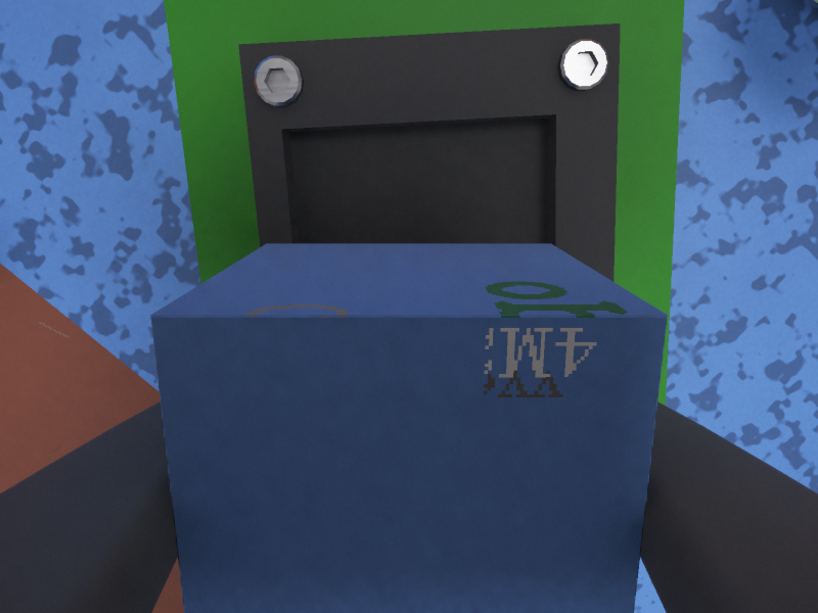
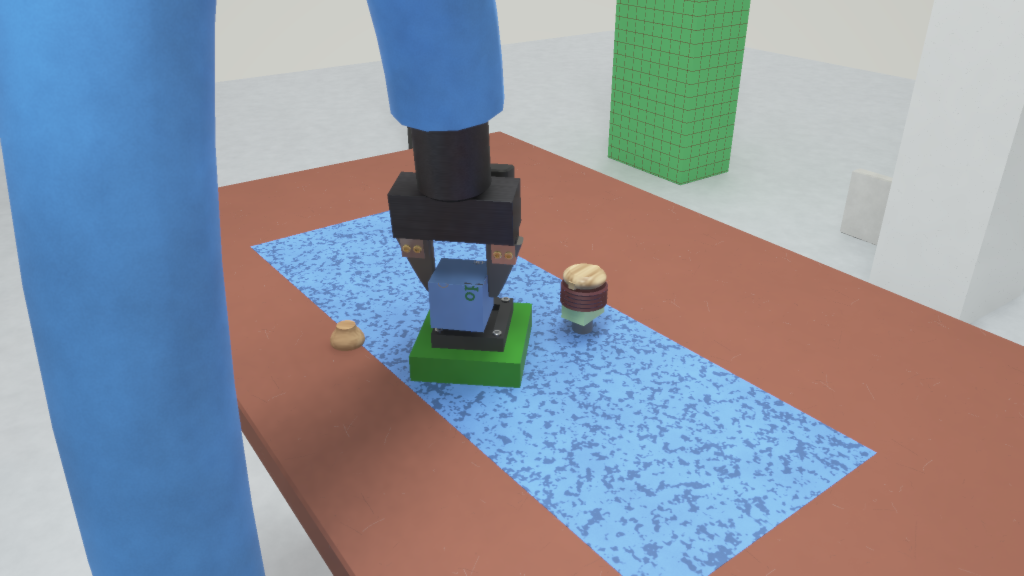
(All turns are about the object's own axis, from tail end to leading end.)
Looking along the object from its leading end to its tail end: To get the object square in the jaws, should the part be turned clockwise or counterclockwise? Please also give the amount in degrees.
0°
